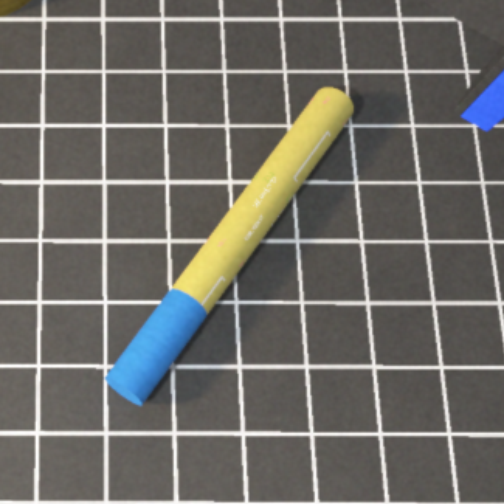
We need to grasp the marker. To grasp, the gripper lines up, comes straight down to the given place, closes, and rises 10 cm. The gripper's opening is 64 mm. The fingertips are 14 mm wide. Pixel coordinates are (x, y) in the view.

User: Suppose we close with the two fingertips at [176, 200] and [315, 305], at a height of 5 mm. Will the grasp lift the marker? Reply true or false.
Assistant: true
